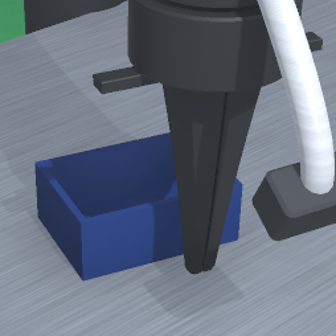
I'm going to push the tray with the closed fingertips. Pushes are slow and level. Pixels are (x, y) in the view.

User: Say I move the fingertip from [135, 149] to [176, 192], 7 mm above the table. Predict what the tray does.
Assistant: It slides, and turns clockwise by about 20° (seen from above).
